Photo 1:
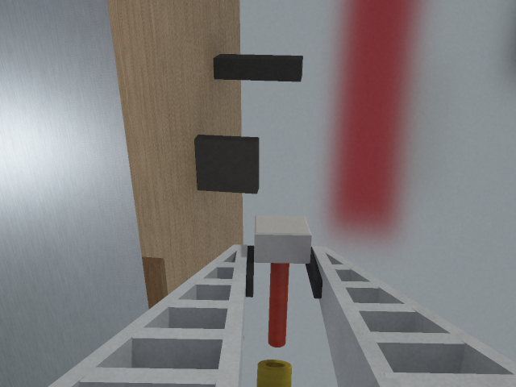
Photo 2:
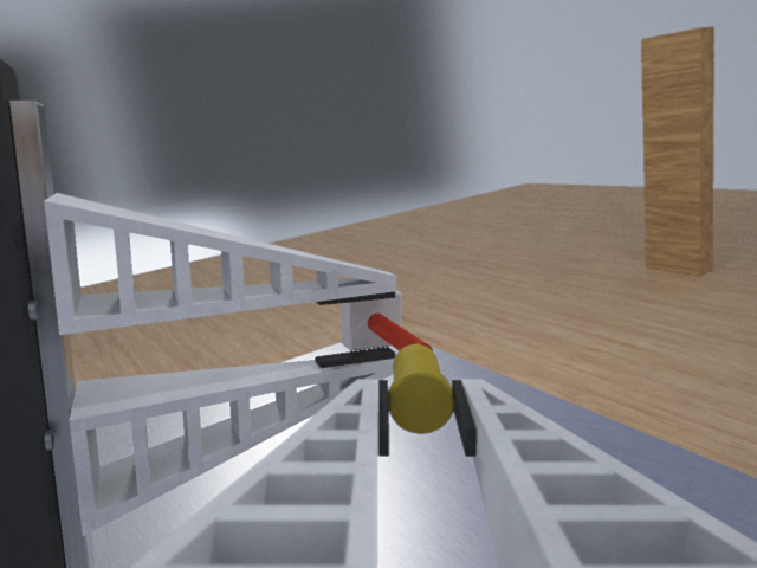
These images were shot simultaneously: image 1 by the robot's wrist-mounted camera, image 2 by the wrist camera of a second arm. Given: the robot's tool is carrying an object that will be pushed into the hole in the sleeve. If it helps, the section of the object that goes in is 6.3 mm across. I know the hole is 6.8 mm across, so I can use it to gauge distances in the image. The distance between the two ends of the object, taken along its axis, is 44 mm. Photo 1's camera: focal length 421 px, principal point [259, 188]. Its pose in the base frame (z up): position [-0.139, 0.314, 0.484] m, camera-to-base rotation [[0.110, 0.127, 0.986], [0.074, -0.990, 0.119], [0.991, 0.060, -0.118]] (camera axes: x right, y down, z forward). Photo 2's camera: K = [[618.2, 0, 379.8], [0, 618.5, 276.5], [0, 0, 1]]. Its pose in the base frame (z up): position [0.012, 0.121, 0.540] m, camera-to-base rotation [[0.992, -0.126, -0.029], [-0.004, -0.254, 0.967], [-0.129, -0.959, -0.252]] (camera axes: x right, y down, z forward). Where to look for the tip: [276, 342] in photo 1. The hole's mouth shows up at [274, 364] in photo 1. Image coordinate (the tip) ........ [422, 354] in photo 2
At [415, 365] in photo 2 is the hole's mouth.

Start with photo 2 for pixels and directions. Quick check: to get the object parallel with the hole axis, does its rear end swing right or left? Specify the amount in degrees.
Right, 22°

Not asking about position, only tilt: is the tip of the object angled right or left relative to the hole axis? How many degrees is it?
Right, 22°
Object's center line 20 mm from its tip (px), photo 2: [393, 334]
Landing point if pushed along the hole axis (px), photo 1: [276, 362]
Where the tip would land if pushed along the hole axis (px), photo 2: [424, 363]
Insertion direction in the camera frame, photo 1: [-0.05, 0.99, -0.12]
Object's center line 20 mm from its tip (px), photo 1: [278, 291]
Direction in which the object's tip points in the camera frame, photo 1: [-0.02, 0.97, 0.26]
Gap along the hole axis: 6.9 mm
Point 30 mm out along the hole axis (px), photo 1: [278, 276]

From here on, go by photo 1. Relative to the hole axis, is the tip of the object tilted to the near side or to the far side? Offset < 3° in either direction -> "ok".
Far side

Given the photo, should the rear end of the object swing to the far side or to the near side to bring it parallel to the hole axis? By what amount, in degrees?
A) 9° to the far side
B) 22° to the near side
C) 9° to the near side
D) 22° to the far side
D
